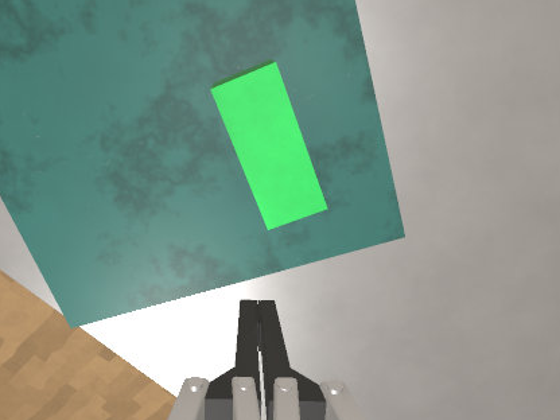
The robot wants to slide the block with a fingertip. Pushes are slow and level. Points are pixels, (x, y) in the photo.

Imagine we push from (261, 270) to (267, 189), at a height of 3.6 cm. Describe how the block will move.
It slides along with almost no turn.
